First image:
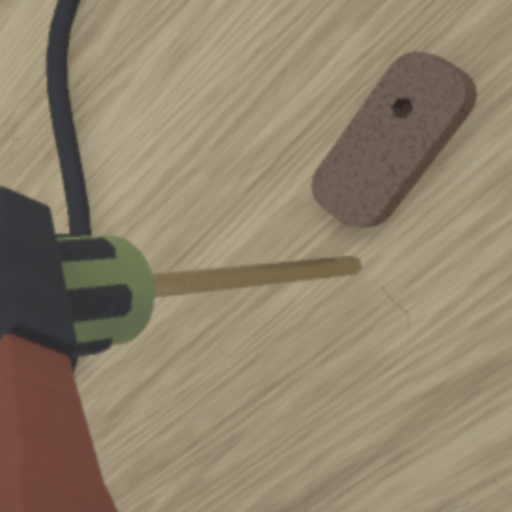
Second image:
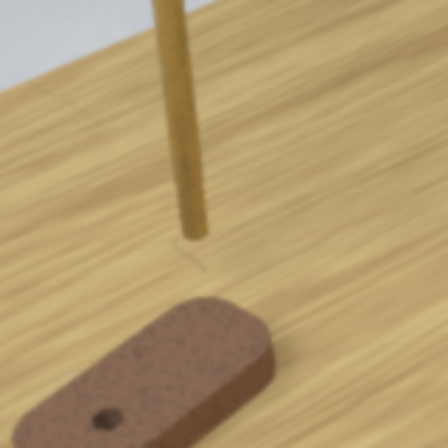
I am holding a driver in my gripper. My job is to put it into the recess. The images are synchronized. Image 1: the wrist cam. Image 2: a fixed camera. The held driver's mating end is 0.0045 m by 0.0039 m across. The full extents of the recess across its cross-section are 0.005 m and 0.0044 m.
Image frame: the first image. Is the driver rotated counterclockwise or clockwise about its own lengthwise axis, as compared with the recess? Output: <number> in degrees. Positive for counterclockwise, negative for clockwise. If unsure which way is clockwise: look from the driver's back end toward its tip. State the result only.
-4

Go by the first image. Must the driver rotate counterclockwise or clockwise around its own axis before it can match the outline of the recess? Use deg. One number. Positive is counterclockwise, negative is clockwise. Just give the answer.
4

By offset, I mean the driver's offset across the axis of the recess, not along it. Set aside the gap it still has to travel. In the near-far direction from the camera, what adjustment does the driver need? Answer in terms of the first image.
Move it nearer the camera.

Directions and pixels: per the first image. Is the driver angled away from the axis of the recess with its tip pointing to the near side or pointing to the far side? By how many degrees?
near side, 3°

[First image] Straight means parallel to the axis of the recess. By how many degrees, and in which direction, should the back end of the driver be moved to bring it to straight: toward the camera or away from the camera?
3°, toward the camera

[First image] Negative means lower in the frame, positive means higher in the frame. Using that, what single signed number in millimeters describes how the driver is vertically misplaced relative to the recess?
-34.9 mm

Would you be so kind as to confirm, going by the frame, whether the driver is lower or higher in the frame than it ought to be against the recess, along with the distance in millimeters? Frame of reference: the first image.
Lower, 34.9 mm
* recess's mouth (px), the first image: (402, 108)
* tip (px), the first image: (353, 265)
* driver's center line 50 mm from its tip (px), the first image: (216, 279)
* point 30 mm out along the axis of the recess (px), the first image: (335, 98)
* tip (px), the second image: (195, 233)
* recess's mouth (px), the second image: (107, 419)
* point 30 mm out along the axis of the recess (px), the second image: (63, 252)
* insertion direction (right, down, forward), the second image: [0.05, 0.70, 0.71]
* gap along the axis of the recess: 5.2 mm
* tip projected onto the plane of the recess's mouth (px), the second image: (200, 260)
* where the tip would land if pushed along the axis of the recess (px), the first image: (364, 264)

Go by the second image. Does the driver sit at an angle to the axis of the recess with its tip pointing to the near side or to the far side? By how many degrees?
0°
